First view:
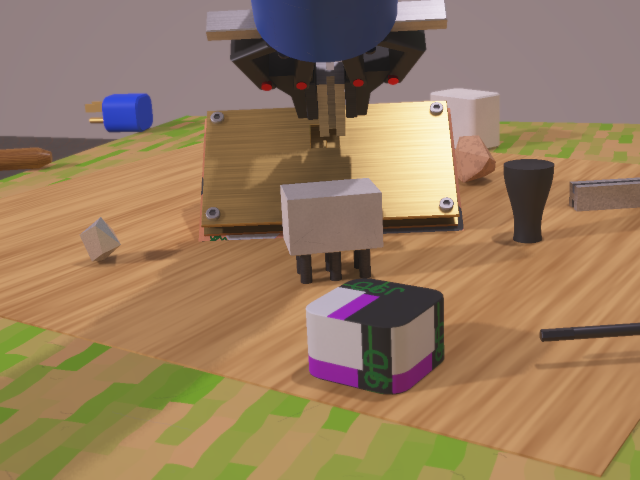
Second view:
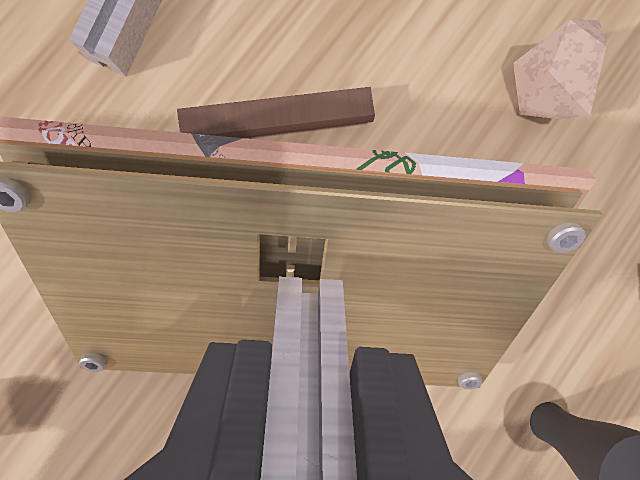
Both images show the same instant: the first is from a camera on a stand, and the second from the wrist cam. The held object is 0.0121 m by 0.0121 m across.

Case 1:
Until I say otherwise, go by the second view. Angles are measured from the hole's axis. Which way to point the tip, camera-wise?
Away from the camera.
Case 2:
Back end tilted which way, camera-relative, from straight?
Away from the camera.
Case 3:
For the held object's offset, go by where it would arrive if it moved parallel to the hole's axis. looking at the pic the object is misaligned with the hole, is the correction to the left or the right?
to the left
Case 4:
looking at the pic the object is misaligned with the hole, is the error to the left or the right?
to the right
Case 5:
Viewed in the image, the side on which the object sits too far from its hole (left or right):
Right
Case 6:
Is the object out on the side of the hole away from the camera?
Yes
